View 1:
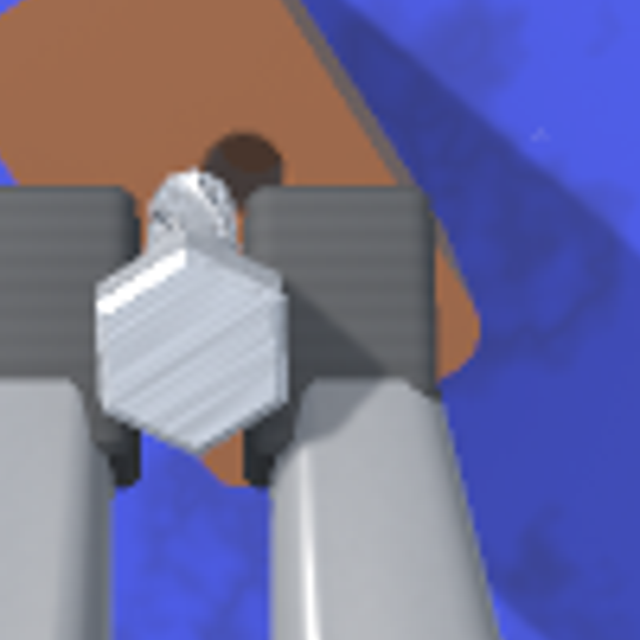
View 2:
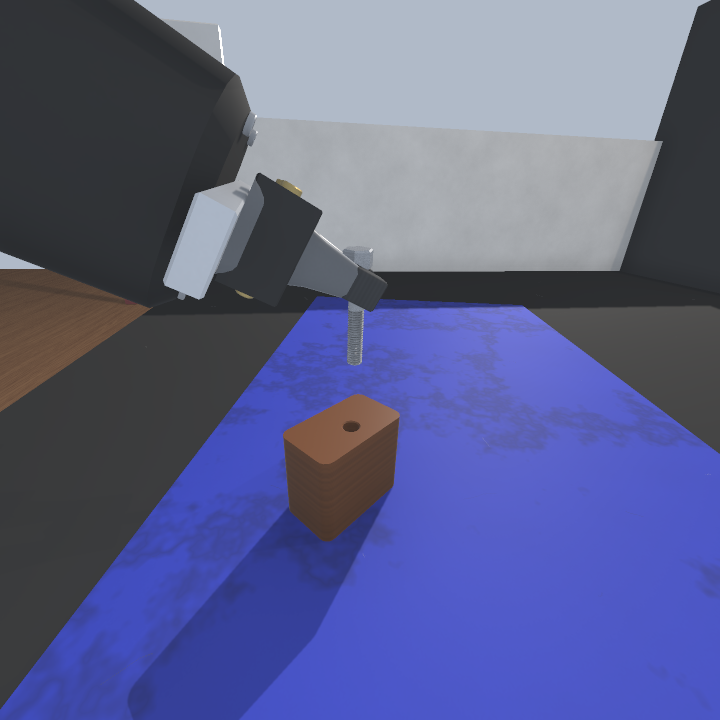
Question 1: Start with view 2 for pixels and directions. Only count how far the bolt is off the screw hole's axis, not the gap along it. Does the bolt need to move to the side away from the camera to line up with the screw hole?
No
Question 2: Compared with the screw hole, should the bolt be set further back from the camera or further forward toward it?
Further forward
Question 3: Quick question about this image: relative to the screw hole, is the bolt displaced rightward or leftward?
It's displaced rightward.
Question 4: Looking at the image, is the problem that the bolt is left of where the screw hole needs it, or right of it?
It's right of it.
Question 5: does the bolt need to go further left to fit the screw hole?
yes
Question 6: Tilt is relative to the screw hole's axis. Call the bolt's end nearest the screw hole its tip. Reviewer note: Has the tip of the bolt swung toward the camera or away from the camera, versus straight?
The tip has swung 3° away from the camera.
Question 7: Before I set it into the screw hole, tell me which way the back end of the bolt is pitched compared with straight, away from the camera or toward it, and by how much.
Toward the camera by 3°
